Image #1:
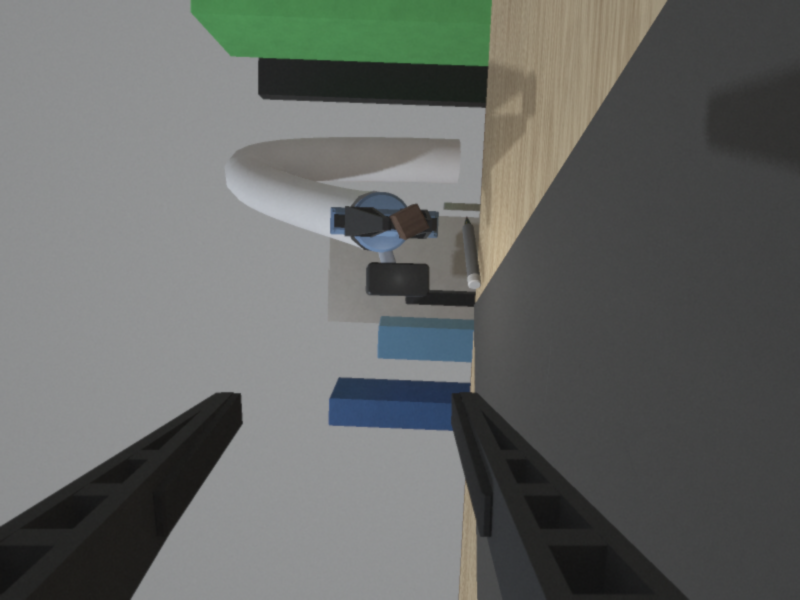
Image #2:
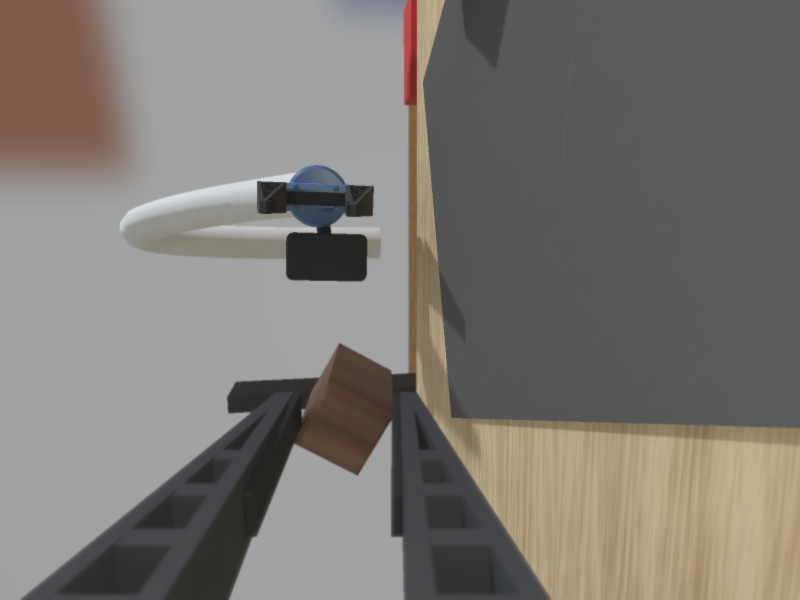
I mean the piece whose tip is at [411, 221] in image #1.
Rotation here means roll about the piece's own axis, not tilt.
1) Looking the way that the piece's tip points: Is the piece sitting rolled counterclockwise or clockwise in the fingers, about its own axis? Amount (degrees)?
clockwise, 30 degrees

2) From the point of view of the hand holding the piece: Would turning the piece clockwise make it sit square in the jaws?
no
